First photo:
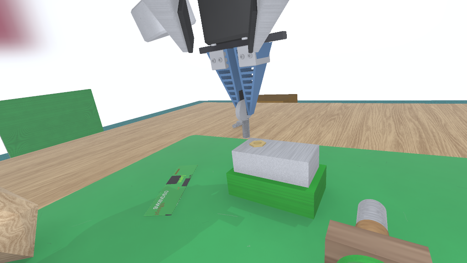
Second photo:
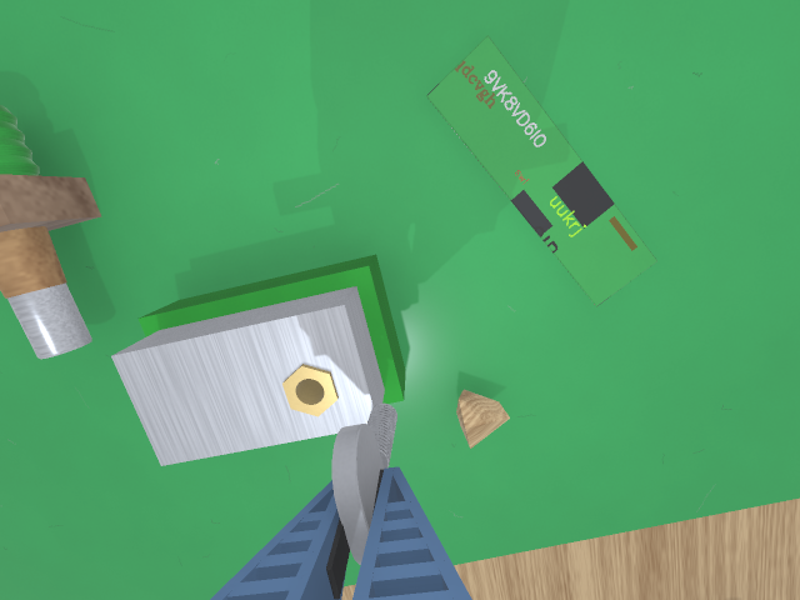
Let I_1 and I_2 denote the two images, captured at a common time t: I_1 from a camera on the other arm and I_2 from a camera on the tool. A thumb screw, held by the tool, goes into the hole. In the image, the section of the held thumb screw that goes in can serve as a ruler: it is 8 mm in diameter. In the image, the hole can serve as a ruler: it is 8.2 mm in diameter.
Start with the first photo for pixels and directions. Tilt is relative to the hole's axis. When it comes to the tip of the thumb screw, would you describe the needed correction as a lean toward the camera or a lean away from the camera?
Toward
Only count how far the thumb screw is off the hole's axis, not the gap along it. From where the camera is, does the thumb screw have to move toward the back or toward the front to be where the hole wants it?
front
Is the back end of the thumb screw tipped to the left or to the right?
right
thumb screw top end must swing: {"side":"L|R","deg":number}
{"side":"L","deg":2}
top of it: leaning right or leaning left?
right
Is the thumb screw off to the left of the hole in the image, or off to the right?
It's off to the left.
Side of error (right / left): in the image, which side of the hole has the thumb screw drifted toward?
Left
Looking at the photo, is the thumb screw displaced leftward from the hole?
Yes
